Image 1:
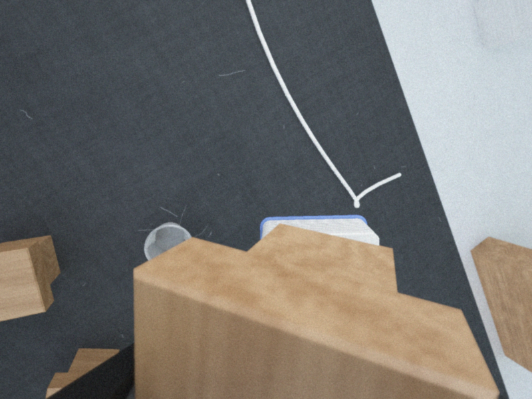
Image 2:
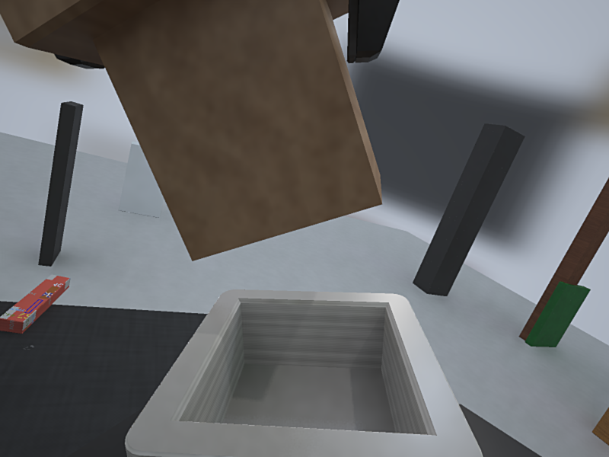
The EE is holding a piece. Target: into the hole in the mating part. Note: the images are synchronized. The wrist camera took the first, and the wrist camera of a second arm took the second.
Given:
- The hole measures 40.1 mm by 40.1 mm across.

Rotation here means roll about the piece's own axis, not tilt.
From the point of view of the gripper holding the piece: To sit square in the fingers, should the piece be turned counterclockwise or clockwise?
Counterclockwise
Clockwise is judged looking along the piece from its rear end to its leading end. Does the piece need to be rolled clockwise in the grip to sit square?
No
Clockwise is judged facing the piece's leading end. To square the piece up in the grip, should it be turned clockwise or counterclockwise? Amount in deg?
Clockwise, 7 deg
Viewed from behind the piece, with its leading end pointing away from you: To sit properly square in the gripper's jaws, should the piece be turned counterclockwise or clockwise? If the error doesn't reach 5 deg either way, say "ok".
Counterclockwise
